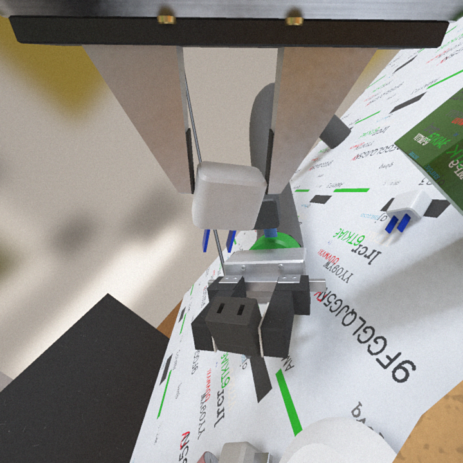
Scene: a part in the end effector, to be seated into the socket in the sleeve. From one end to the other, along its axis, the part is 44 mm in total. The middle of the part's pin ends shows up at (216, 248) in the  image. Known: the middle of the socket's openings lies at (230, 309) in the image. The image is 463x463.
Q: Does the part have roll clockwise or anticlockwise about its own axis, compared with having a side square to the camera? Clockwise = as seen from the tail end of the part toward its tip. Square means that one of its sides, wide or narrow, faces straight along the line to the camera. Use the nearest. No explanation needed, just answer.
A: anticlockwise
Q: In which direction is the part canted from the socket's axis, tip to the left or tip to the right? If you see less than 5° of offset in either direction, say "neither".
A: left
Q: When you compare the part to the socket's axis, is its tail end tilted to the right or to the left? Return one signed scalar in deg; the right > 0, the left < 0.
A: 23
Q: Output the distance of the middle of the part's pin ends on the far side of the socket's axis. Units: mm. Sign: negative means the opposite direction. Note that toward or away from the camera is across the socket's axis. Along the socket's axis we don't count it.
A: 3.9
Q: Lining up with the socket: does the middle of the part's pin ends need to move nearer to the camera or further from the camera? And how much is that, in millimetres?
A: nearer, 3.9 mm
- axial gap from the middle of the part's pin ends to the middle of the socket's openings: 38.5 mm
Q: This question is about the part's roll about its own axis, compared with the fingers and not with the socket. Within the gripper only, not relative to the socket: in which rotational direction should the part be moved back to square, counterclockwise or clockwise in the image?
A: Clockwise
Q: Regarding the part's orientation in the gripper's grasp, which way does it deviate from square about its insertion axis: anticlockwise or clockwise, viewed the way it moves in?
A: Anticlockwise
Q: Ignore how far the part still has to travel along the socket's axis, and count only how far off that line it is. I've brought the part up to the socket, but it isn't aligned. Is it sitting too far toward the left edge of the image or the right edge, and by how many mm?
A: The right edge, 3.6 mm
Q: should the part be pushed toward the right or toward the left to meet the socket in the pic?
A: toward the left
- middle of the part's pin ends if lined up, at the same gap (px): (210, 255)
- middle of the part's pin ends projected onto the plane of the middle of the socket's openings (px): (234, 302)
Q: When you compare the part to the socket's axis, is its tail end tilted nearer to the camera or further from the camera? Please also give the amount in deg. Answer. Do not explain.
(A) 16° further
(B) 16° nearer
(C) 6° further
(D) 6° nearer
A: B
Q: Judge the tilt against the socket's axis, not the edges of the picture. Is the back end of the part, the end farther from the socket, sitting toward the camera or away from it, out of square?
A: Toward the camera
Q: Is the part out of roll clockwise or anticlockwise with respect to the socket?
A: anticlockwise
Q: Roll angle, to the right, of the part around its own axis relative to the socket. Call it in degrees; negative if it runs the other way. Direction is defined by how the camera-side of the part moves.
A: 30
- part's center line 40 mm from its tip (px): (231, 179)
